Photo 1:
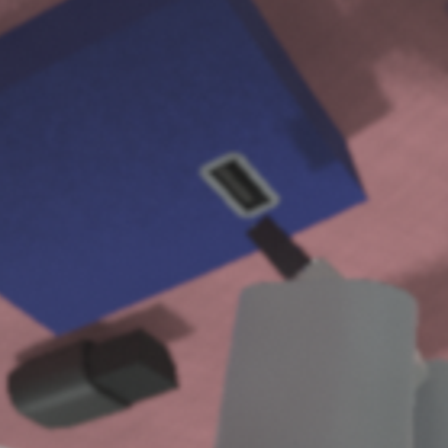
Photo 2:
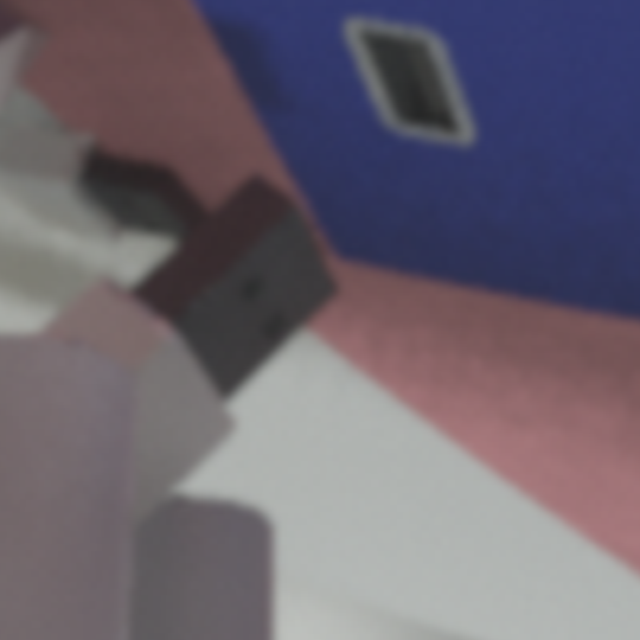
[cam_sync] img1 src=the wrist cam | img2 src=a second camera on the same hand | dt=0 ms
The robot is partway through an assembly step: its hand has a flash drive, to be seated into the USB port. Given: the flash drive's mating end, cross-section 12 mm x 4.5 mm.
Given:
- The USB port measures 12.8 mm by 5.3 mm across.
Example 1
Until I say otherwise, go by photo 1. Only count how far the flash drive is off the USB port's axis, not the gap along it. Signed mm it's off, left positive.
-3.2 mm
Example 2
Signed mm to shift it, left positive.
3.2 mm
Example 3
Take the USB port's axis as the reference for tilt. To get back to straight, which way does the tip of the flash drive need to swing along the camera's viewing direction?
Toward the camera
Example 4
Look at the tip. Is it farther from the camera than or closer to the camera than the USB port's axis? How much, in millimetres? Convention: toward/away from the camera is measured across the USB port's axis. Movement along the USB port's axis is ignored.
1.6 mm closer
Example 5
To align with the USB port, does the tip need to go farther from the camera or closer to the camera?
farther
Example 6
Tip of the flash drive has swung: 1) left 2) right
1
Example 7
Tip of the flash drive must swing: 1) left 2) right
2
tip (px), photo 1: (274, 240)
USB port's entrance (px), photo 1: (240, 186)
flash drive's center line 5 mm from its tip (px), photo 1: (293, 261)
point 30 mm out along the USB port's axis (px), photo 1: (279, 347)
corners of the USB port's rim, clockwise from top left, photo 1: (205, 170), (234, 157), (274, 201), (246, 213)
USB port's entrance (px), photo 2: (411, 83)
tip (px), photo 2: (299, 233)
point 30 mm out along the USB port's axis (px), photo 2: (249, 464)
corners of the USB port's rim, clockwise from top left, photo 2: (356, 26), (427, 38), (463, 136), (397, 124)
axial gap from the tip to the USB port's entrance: 13.2 mm
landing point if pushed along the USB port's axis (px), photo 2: (367, 78)
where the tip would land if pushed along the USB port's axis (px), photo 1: (258, 176)
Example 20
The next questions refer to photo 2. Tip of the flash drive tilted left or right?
Right
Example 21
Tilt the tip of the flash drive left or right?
Left
